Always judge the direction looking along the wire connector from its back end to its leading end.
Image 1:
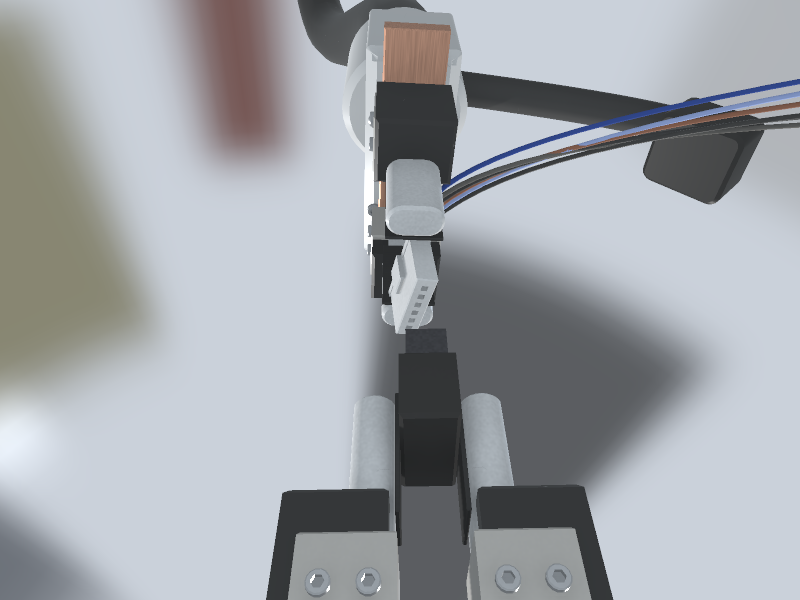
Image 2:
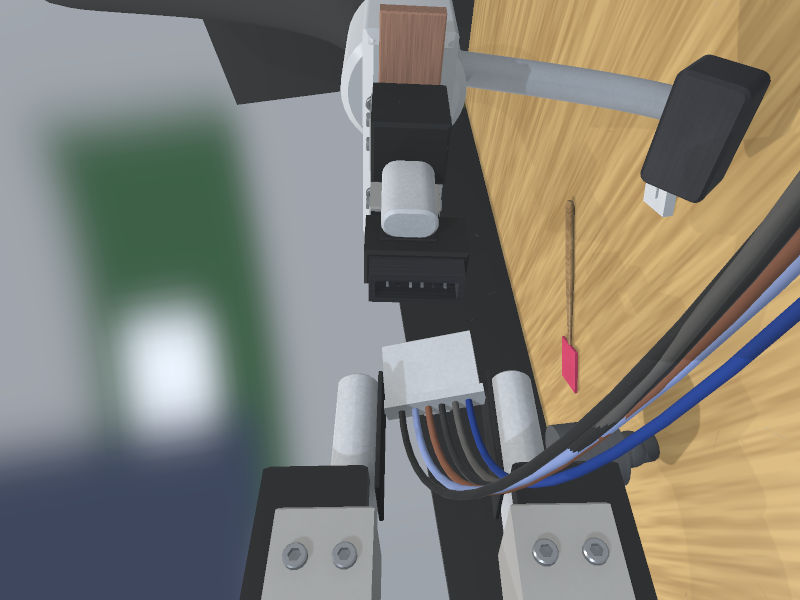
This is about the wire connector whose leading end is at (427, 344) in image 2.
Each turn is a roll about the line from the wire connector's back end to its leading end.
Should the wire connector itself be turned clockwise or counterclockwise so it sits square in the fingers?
Clockwise
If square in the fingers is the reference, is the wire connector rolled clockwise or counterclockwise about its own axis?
Counterclockwise
